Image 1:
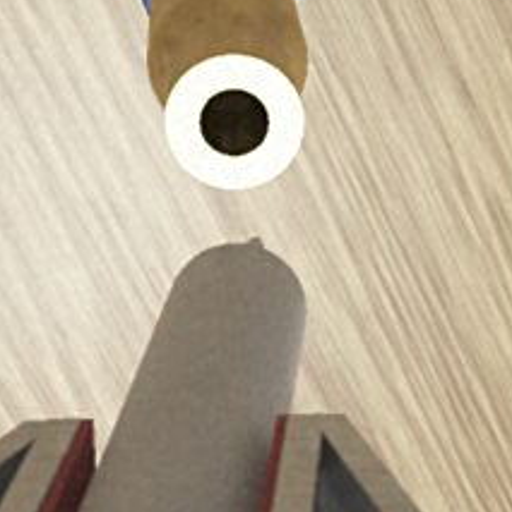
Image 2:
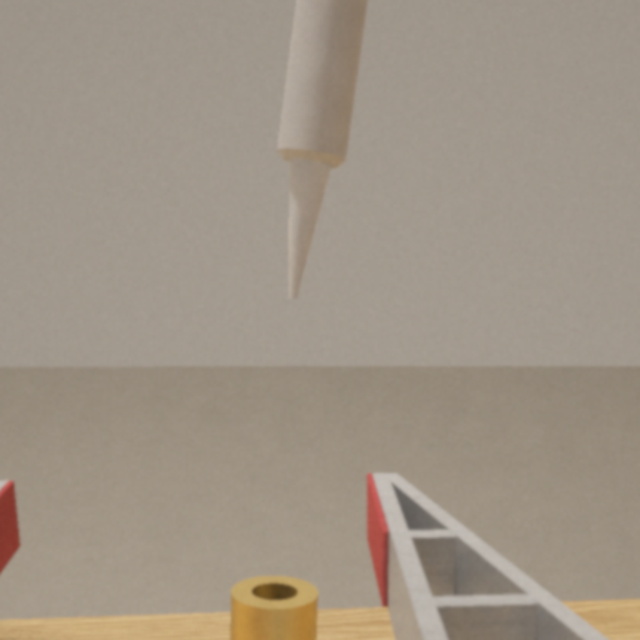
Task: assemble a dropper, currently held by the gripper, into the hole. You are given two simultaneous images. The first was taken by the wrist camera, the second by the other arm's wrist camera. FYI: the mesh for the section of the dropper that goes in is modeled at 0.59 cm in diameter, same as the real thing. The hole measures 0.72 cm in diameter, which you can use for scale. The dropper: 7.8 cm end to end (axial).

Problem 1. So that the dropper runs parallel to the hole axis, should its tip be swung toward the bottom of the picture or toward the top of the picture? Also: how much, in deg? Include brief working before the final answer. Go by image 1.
Tip at (256, 243)
50 mm back along its center line: (198, 449)
If it were straight, that would be at (287, 508)
The difference has a component of 61.2 px toward the top of the picture
At about 16.19 px/mm, that's 61.2 / 16.19 = 3.8 mm
Its back end leans asin(3.8 / 50) = 4° that way, so its tip points toward the bottom of the picture
So: 4° up

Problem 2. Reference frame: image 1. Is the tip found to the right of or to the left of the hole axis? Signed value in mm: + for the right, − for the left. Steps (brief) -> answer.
Tip at (256, 243), hole at (234, 122)
Gap along the axis ≈ 44.7 mm
Pushed straight in, it lands at (239, 107)
Its miss has a component of 6.0 px to the right
Scale that way ≈ 10.23 px/mm
Offset = 6.0 / 10.23 = 0.6 mm
So: +0.6

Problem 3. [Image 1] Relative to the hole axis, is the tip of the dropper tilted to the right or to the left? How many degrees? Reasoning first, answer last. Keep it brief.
Tip at (256, 243)
50 mm back along its center line: (198, 449)
If it were straight, that would be at (287, 508)
The difference has a component of 86.2 px to the left
At about 17.87 px/mm, that's 86.2 / 17.87 = 4.8 mm
Its back end leans asin(4.8 / 50) = 6° that way, so its tip points to the right
So: 6° right

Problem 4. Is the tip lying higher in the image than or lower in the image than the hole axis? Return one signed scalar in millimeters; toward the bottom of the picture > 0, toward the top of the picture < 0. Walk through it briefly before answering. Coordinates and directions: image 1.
Tip at (256, 243), hole at (234, 122)
Gap along the axis ≈ 44.7 mm
Pushed straight in, it lands at (239, 107)
Its miss has a component of 15.3 px toward the top of the picture
Scale that way ≈ 9.86 px/mm
Offset = 15.3 / 9.86 = 1.6 mm
So: -1.6
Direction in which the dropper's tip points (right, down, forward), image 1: [-0.04, -0.26, 0.96]
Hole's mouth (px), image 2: (274, 591)
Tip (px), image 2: (292, 298)
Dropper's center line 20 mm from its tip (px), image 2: (311, 155)
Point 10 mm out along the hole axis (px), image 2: (276, 529)
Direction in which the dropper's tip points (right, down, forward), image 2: [-0.14, 0.98, 0.14]
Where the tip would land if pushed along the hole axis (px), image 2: (283, 594)

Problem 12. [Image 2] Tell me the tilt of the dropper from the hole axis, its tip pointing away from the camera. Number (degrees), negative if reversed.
-4

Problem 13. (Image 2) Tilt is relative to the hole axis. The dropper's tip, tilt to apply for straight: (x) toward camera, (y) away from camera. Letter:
y
